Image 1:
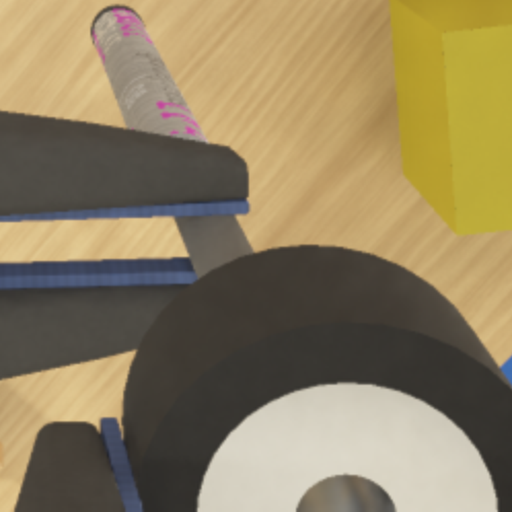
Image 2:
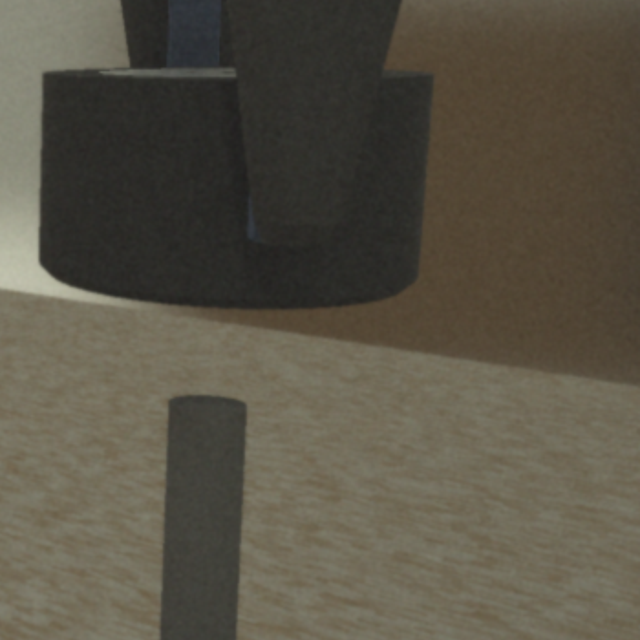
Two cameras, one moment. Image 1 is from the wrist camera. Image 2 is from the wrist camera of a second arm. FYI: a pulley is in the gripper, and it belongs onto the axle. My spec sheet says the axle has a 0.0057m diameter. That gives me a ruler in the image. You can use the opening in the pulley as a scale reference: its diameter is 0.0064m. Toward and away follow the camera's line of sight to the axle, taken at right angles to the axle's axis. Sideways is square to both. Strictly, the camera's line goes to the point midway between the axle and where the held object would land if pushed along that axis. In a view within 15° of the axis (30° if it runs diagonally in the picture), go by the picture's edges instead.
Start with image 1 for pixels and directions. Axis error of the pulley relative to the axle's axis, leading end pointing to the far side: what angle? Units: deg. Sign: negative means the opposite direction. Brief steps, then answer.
Leading end at (305, 415)
10 mm back along its center line: (331, 483)
If it were straight, that would be at (338, 483)
The difference has a component of 3.2 px to the near side
At about 13.83 px/mm, that's 3.2 / 13.83 = 0.2 mm
Its tail end leans asin(0.2 / 10) = 1° that way, so its leading end points to the far side
Final answer: 1

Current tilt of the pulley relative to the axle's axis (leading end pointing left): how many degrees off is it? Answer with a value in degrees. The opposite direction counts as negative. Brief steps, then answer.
Leading end at (305, 415)
10 mm back along its center line: (331, 483)
If it were straight, that would be at (338, 483)
The difference has a component of 6.0 px left
At about 15.04 px/mm, that's 6.0 / 15.04 = 0.4 mm
Its tail end leans asin(0.4 / 10) = 2° that way, so its leading end points right
Final answer: -2

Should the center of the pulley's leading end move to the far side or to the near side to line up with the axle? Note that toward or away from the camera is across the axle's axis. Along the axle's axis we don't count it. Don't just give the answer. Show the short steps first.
Image 1: leading end at (305, 415), axle at (265, 350)
Image 2: leading end at (221, 275), axle at (207, 403)
Let g be the gap along the axis, d the offset away from image 1's camera, and s the offset to the right in image 1
s ≈ 0.6 mm
In image 1 it looks 5.3 mm out along the axis: 0.44 g + 0.9 d - 0.01 s = 5.3
In image 2 it looks 9.6 mm out along the axis: 0.98 g + 0.14 d + 0.17 s = 9.6
Solving: g = 9.5 mm, d = 1.2 mm
Final answer: Near side

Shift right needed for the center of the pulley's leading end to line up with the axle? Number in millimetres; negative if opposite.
-0.6
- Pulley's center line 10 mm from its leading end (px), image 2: (227, 140)
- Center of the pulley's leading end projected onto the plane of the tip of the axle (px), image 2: (215, 400)
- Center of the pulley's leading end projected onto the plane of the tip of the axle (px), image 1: (279, 360)
